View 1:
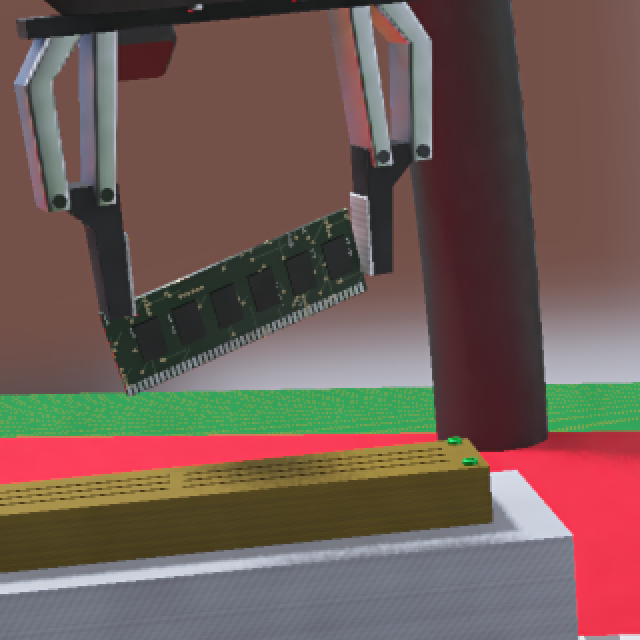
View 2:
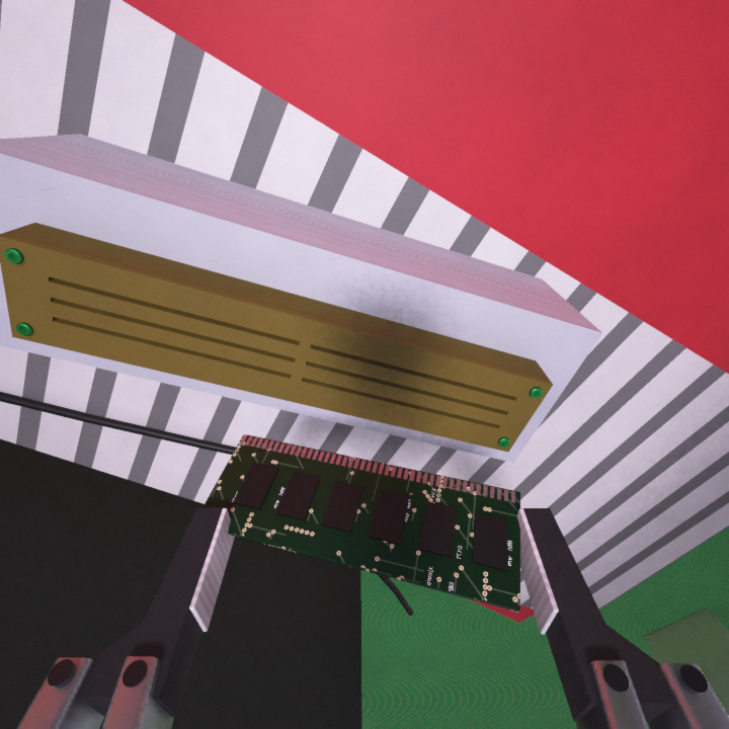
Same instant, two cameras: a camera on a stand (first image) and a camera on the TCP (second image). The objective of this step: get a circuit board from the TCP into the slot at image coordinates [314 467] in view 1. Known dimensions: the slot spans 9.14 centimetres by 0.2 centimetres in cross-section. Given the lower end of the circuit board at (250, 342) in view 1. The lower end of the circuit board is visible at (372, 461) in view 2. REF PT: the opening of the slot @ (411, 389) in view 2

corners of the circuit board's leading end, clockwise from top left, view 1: (133, 393), (359, 291), (361, 293), (135, 395)
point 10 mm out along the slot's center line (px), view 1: (312, 439)
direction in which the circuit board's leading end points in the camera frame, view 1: [0.24, 0.84, 0.48]
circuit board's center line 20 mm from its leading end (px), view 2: (355, 521)
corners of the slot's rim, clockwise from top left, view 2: (311, 362), (504, 410), (502, 414), (310, 366)
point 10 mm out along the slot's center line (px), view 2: (414, 403)
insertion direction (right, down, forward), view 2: [-0.01, -0.52, 0.85]
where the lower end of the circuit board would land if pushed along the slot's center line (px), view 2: (368, 381)
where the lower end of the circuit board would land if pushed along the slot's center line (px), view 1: (261, 473)
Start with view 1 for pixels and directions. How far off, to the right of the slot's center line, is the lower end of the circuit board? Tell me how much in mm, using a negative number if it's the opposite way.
-18
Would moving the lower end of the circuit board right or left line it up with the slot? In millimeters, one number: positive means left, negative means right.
-18
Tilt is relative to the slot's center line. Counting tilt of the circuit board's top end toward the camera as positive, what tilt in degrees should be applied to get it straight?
-19.2°
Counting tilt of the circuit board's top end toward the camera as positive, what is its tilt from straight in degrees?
19.2°
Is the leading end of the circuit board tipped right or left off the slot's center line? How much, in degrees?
9.6° right
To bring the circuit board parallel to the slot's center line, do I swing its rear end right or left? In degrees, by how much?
9.6° right
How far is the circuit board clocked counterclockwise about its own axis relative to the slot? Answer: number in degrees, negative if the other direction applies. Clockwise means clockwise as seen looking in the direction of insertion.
17.8
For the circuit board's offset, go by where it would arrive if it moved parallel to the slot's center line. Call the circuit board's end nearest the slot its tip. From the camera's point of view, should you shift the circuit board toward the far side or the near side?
The far side
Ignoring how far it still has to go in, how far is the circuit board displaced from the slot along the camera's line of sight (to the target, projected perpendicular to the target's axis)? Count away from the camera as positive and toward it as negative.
-2 mm
